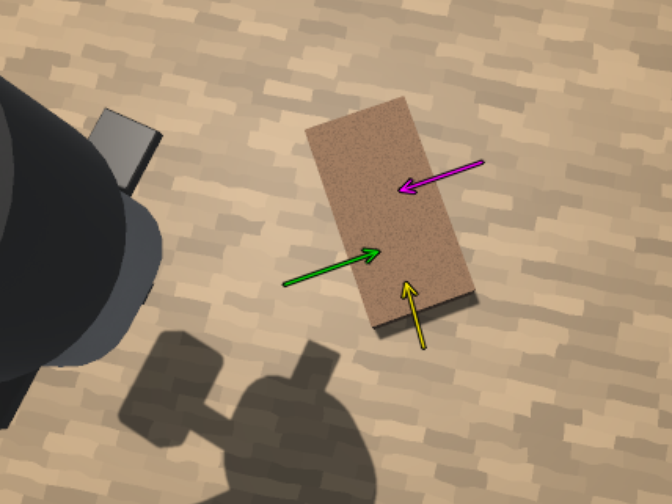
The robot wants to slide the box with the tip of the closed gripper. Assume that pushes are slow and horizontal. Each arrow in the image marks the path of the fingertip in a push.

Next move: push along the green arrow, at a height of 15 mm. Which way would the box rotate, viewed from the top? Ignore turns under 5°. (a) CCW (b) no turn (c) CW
a
